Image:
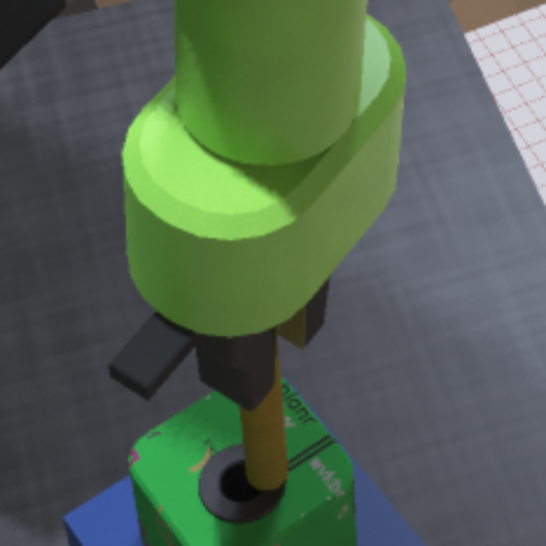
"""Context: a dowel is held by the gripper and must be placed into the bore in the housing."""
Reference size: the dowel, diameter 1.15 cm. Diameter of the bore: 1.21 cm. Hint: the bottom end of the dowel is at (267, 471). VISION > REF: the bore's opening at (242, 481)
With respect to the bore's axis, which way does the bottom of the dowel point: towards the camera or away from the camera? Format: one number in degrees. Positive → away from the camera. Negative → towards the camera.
0

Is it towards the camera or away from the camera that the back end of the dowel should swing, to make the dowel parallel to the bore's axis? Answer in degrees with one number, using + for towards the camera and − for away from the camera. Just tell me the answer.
0
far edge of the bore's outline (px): (240, 461)
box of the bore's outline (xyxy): [219, 461, 264, 501]
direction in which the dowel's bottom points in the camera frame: [0.00, 0.79, 0.62]
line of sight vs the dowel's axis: 33°
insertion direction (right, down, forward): [0.00, 0.79, 0.62]
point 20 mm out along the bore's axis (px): (237, 438)
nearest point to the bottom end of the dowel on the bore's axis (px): (241, 477)
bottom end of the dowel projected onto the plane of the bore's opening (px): (267, 475)
